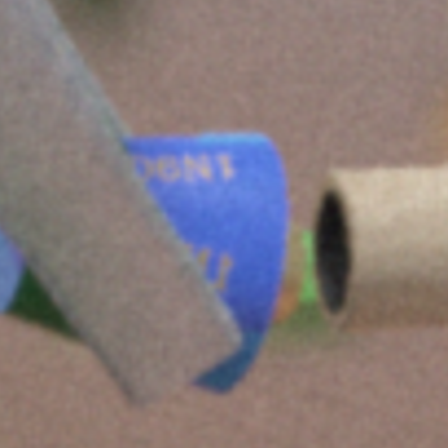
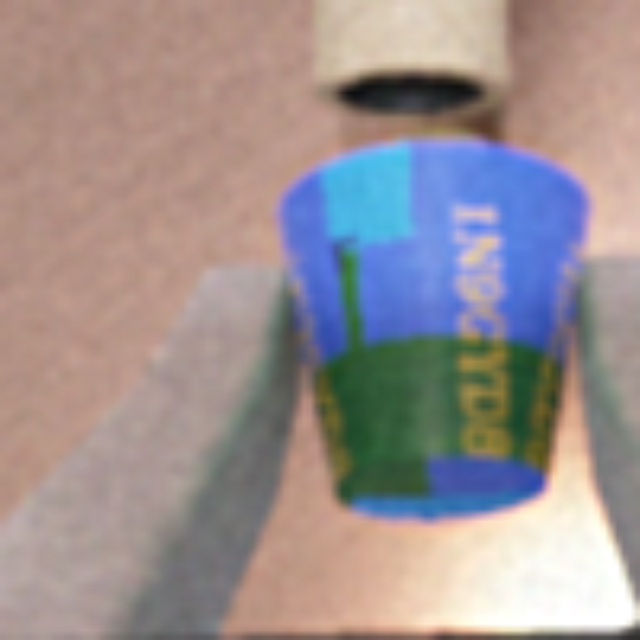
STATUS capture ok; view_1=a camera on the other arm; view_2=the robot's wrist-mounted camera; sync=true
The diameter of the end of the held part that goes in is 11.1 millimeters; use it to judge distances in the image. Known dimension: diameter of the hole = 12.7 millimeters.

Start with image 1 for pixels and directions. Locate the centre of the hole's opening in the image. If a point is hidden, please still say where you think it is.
(331, 252)

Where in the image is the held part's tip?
(287, 272)

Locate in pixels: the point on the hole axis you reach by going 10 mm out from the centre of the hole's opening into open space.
(243, 256)

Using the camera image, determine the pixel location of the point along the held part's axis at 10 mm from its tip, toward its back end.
(200, 258)

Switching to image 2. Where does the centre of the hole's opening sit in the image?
(410, 94)

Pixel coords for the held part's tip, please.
(433, 156)

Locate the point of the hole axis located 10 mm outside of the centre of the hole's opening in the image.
(412, 202)

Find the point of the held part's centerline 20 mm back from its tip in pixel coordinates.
(438, 366)

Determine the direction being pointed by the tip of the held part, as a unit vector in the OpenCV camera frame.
[-0.04, -0.87, 0.49]

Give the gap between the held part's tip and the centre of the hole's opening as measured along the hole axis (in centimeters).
0.6

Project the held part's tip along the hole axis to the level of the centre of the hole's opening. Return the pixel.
(432, 98)

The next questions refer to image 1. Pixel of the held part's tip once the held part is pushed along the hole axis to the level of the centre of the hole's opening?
(335, 270)

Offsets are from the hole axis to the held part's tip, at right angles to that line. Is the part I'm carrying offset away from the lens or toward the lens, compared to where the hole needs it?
It's offset toward the lens.

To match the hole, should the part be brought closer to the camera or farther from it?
Farther

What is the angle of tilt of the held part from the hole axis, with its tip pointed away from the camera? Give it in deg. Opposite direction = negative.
7

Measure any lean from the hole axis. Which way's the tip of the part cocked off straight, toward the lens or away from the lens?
Away

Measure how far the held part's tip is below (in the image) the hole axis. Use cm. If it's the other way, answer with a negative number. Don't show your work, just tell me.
0.2

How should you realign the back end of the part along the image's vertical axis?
Tilt it down

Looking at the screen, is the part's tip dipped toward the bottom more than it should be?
Yes

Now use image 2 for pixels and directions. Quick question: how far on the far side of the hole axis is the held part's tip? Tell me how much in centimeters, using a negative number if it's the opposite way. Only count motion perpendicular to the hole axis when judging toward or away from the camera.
0.1

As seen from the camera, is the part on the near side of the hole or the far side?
far
